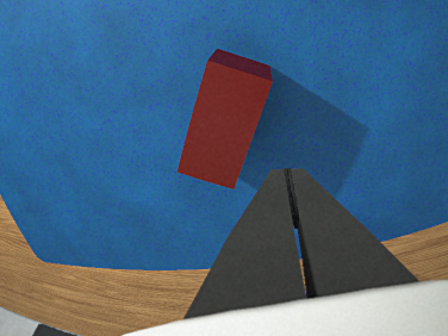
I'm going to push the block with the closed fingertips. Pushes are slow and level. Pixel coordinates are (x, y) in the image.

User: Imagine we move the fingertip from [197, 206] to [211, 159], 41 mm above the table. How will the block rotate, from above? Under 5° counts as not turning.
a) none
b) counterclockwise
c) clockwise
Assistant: a
